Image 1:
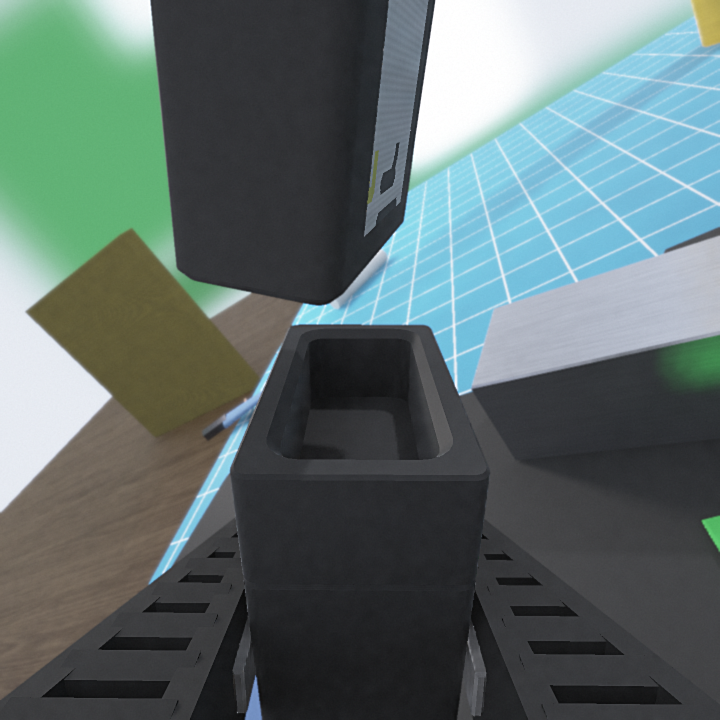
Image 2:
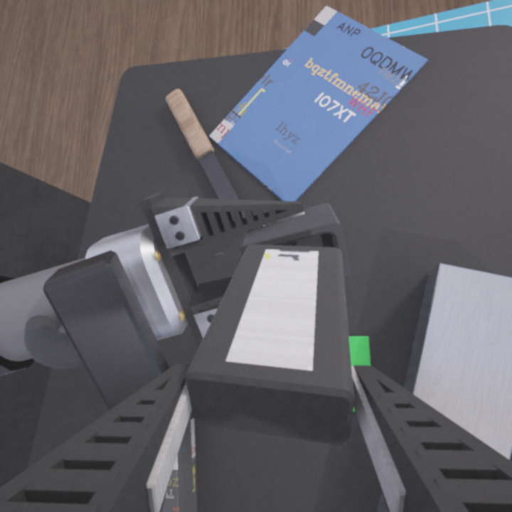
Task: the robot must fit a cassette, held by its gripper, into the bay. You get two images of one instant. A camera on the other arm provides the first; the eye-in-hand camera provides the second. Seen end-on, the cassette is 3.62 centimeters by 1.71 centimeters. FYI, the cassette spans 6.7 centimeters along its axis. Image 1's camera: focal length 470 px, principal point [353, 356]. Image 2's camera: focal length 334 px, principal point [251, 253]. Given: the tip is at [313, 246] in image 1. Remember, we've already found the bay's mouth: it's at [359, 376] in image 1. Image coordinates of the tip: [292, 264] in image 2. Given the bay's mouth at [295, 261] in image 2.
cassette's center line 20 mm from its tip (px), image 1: [323, 58]
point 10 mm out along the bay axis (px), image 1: [359, 307]
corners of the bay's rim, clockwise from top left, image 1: [309, 331], [410, 331], [444, 452], [274, 451]
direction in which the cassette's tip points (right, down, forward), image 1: [-0.09, 0.86, 0.50]
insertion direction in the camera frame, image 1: [0.00, 0.92, 0.39]
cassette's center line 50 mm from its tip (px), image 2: [275, 356]
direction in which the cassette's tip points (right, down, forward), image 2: [0.20, -0.45, 0.87]
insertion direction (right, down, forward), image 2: [0.11, -0.34, 0.94]
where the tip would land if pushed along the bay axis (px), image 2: [292, 249]
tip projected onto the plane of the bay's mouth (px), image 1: [318, 375]
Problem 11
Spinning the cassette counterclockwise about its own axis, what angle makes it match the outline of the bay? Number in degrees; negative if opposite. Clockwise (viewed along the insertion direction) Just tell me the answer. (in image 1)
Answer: 15
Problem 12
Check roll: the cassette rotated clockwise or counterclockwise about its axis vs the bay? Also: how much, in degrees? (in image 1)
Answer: clockwise, 15 degrees
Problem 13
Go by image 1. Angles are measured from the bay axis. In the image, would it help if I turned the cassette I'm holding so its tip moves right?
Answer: Yes
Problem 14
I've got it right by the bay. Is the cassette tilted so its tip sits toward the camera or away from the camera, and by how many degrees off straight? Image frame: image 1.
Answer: Tip away from the camera, 7°
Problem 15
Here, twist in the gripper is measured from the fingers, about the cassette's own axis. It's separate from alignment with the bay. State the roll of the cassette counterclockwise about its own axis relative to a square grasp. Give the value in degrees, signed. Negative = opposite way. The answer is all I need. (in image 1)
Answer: 1
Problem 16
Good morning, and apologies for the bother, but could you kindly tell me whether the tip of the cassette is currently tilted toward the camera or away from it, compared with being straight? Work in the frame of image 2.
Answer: Toward
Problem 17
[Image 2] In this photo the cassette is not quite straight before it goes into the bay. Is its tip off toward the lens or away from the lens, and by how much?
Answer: Toward the lens, 7°
